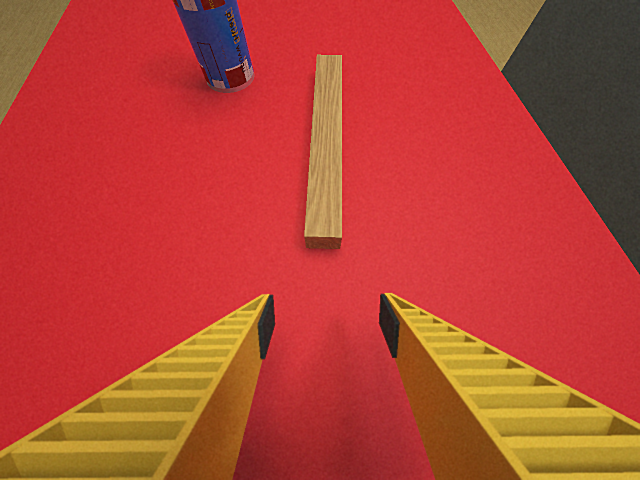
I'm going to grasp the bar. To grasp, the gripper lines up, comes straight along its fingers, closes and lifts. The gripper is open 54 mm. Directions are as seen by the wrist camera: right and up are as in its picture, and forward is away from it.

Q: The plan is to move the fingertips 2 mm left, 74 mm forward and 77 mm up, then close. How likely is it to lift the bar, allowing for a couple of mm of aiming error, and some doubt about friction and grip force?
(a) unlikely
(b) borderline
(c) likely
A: c

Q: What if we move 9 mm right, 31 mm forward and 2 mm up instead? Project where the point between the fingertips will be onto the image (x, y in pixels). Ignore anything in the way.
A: [339, 292]

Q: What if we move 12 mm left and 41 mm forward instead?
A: [307, 292]

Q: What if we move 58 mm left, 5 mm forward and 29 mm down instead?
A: [217, 360]

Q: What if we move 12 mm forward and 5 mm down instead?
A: [326, 312]

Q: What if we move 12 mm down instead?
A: [326, 332]

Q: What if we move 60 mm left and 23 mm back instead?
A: [187, 323]

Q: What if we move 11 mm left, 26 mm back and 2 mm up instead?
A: [303, 321]
